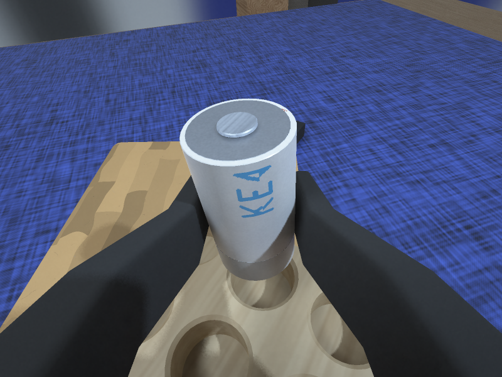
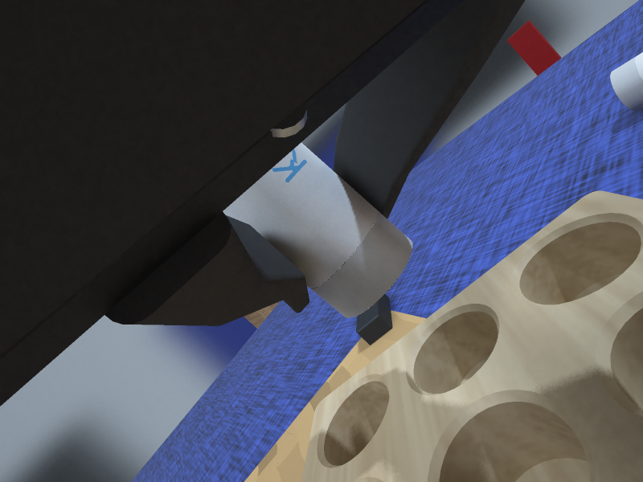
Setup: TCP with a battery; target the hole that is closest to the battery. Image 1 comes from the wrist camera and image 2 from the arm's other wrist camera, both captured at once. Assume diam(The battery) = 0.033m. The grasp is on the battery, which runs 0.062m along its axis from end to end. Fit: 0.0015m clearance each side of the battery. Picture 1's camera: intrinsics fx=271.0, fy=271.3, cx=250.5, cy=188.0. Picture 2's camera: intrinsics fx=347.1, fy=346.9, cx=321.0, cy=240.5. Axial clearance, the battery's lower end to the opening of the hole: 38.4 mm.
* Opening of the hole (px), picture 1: (262, 273)
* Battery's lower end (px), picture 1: (256, 245)
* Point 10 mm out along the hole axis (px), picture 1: (262, 265)
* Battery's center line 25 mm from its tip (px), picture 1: (250, 208)
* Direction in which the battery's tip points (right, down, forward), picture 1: [0.10, 0.70, 0.71]
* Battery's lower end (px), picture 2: (376, 277)
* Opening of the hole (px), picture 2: (448, 345)
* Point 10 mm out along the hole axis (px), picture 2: (429, 327)
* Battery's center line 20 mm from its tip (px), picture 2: (330, 238)
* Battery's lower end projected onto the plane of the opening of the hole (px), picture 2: (455, 354)
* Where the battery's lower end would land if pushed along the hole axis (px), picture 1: (258, 283)

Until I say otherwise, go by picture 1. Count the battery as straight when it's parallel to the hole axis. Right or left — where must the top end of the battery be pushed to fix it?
It must be pushed to the right.

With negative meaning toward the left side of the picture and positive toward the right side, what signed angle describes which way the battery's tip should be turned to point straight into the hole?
-3.6°

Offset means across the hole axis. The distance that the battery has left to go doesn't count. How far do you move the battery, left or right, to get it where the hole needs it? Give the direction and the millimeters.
2.4 mm right

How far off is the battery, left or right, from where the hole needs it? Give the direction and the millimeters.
2.4 mm left

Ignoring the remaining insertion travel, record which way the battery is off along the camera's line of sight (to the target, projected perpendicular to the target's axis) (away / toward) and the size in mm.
Toward, 5.8 mm

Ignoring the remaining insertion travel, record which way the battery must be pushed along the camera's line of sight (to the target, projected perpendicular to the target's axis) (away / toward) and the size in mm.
Away, 5.8 mm

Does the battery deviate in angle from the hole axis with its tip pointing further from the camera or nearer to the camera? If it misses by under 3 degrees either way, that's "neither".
neither

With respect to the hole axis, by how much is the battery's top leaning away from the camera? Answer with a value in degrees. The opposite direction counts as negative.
0.5

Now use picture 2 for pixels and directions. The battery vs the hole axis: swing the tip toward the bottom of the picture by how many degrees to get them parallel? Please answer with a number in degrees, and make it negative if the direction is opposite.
3.6

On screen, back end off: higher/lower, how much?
Lower, 3.6°

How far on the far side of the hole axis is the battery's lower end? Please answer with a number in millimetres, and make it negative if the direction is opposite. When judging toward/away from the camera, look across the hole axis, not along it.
-6.2

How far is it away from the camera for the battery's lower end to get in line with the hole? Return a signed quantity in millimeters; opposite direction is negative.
6.2
